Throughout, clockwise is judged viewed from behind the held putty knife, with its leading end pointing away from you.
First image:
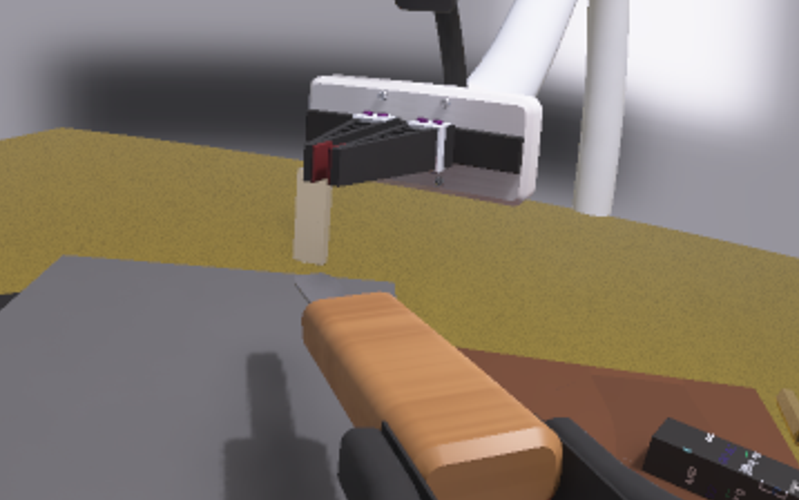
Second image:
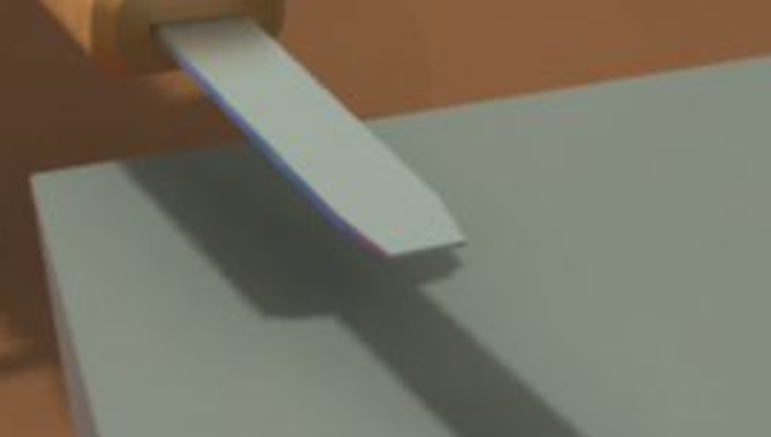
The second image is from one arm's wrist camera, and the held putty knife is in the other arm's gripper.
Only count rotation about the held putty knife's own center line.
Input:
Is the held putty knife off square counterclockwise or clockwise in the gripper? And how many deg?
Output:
Counterclockwise, 7°
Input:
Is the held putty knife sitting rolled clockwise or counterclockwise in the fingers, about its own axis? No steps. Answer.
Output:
Counterclockwise
